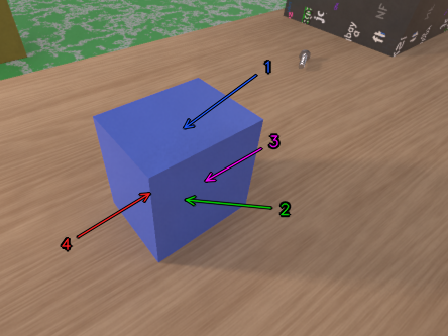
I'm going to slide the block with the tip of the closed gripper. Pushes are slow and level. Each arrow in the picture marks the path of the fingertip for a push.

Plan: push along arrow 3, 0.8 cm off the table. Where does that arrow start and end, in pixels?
From (261, 148) to (206, 180)

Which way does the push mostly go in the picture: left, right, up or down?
left

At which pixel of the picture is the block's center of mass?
(179, 166)

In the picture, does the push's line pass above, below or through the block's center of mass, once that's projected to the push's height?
Through it

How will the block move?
It slides along with almost no turn.
